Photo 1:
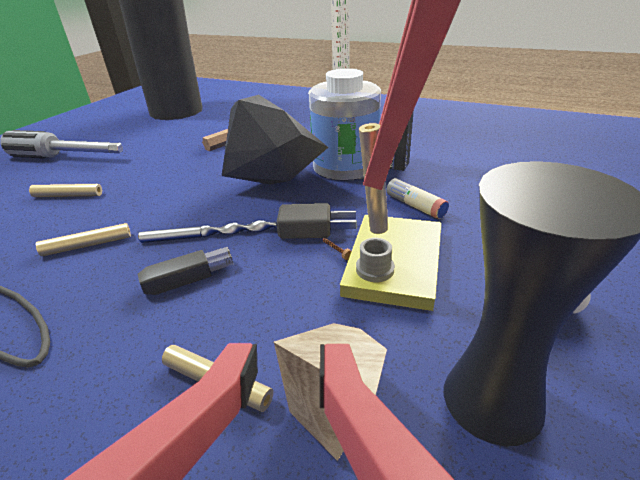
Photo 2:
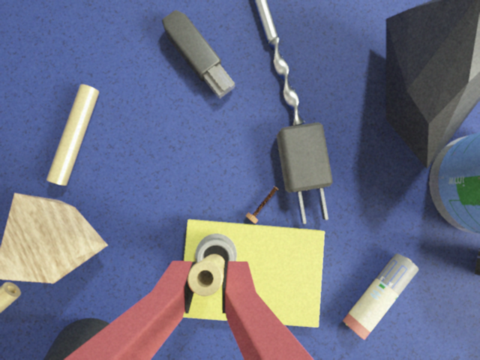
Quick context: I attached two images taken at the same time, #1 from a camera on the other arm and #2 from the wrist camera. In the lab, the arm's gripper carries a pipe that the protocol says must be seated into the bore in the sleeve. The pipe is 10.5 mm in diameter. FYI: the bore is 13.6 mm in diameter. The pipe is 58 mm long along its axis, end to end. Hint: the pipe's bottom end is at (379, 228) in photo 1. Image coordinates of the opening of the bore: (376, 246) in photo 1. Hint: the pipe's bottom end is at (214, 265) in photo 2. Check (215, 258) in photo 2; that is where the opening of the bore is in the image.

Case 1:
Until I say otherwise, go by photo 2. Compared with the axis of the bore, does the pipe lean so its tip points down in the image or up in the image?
down
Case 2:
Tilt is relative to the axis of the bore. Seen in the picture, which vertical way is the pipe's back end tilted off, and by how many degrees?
Up, 6°
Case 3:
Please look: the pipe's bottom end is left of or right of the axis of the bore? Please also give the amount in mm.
left, 0.1 mm
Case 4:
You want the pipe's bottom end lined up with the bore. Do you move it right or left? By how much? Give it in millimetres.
right, 0.1 mm
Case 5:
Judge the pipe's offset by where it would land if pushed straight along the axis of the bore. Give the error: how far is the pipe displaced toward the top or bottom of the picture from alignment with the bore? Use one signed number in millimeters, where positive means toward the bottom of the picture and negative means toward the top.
+1.3 mm
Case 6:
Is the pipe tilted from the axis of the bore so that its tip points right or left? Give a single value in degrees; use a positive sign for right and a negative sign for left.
0
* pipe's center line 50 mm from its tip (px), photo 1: (371, 142)
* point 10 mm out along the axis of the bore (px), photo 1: (376, 232)
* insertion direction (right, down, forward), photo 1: [0.04, 0.81, 0.58]
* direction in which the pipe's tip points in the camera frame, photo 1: [0.15, 0.81, 0.57]
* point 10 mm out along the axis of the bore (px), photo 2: (214, 262)
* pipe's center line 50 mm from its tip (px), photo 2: (206, 276)
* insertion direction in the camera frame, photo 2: [-0.04, 0.07, 1.00]
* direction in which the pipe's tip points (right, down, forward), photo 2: [-0.03, 0.18, 0.98]
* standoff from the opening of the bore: 12.2 mm
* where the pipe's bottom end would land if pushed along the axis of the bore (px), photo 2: (215, 261)
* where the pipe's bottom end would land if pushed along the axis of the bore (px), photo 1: (378, 246)
